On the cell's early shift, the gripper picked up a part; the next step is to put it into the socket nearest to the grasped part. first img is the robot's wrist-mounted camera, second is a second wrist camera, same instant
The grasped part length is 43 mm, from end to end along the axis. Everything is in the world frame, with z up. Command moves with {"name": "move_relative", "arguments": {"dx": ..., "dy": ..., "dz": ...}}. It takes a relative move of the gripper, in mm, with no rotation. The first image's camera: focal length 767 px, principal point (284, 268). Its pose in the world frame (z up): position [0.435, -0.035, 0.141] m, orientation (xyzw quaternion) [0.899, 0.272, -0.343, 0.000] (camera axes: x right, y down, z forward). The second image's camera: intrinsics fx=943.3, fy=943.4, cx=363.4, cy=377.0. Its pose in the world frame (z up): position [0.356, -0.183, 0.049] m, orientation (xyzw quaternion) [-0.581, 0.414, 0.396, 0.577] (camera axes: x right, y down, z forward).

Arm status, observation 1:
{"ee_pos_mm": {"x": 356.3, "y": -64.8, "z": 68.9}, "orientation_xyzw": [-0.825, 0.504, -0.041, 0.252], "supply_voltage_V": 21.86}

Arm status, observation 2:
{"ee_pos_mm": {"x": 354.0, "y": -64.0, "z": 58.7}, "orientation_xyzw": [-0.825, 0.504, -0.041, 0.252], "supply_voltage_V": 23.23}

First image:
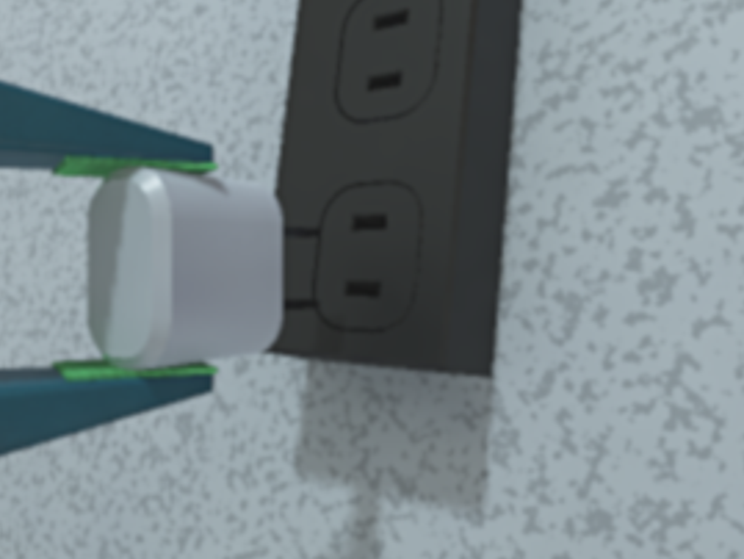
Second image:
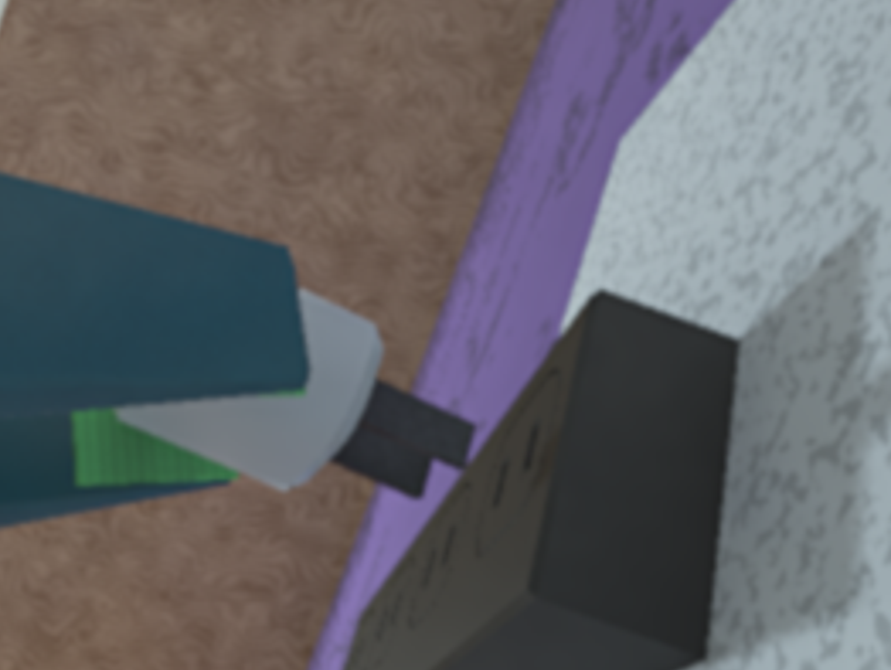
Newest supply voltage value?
23.23 V
